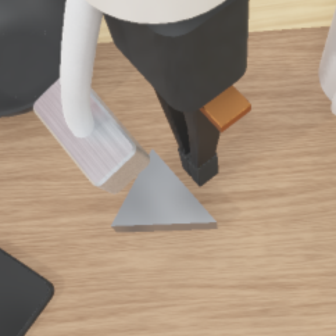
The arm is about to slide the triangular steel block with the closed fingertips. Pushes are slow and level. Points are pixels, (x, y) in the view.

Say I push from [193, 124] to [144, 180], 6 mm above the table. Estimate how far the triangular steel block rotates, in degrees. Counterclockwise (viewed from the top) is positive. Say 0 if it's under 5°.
34
